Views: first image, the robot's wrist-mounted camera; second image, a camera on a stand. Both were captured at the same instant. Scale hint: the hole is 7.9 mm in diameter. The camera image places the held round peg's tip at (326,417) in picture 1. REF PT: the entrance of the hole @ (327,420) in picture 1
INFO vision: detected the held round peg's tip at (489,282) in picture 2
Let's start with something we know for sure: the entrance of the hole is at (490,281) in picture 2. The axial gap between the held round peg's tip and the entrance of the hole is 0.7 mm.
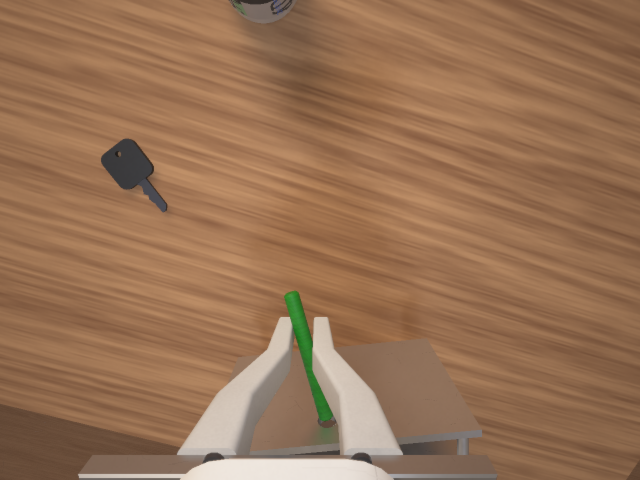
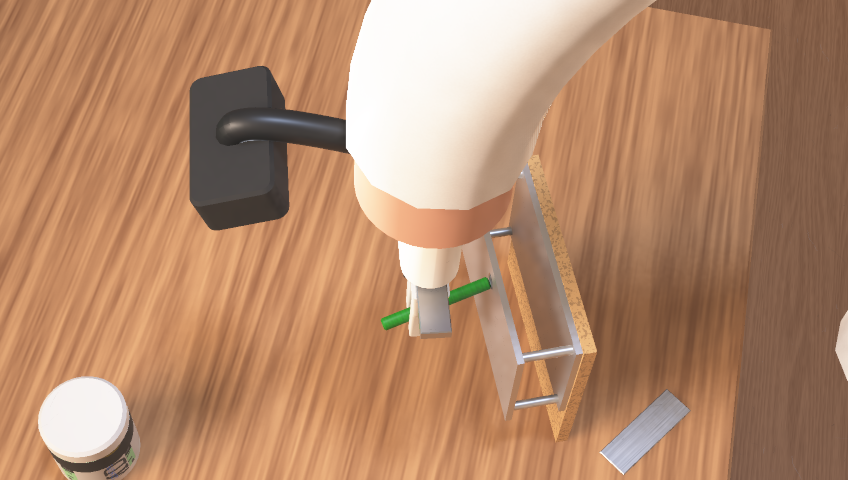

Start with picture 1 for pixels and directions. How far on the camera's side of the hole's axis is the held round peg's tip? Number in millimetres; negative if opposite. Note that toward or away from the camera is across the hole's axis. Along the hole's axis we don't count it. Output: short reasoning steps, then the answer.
Picture 1: leading end at (326,417), hole at (327,420)
Picture 2: leading end at (489,282), hole at (490,281)
Let g be the gap along the axis, d the offset away from picture 1's camera, and s the offset to the right in picture 1
s ≈ -0.2 mm
In picture 1 it looks 1.0 mm out along the axis: 0.73 g + 0.68 d = 1.0
In picture 2 it looks 0.8 mm out along the axis: 0.98 g + 0.15 d + 0.09 s = 0.8
Solving: g = 0.7 mm, d = 0.7 mm
Answer: -0.7
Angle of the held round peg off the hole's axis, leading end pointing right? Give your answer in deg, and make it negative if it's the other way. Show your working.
Leading end at (326,417)
50 mm back along its center line: (296,314)
If it were straight, that would be at (314,318)
The difference has a component of 17.2 px left
At about 2.32 px/mm, that's 17.2 / 2.32 = 7.4 mm
Its tail end leans asin(7.4 / 50) = 9° that way, so its leading end points right
Answer: +9
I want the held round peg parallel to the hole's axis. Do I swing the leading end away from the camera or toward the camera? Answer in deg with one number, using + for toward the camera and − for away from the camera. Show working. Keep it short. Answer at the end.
If it were straight, the held round peg would be seen about 48° from end-on
It's seen about 58° from end-on
Its tail end leans 58 - 48 = 10° away from the camera, so its leading end points toward the camera
Answer: -10
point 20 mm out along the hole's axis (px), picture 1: (322,382)
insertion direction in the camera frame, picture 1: [0.11, 0.96, 0.24]
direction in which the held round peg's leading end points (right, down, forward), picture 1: [0.27, 0.96, 0.07]
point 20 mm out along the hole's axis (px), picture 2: (453,287)
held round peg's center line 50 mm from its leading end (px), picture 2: (400,317)
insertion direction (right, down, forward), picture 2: [0.98, -0.15, 0.13]
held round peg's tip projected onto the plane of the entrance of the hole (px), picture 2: (490,282)
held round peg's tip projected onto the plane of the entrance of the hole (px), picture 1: (326,418)
